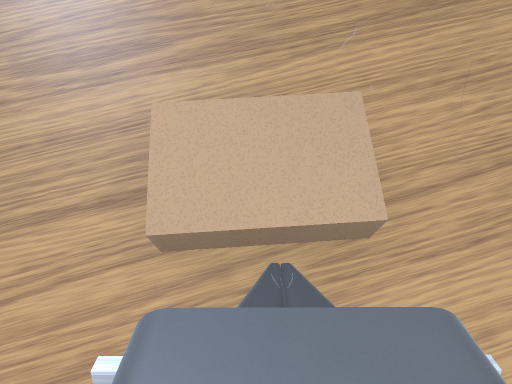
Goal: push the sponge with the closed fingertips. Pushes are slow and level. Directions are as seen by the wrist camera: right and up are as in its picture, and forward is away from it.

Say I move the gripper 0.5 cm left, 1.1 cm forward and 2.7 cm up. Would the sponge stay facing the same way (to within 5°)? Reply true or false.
true

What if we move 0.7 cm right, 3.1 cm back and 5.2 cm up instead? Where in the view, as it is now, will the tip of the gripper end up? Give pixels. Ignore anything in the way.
(307, 126)

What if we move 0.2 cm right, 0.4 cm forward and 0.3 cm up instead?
(284, 259)
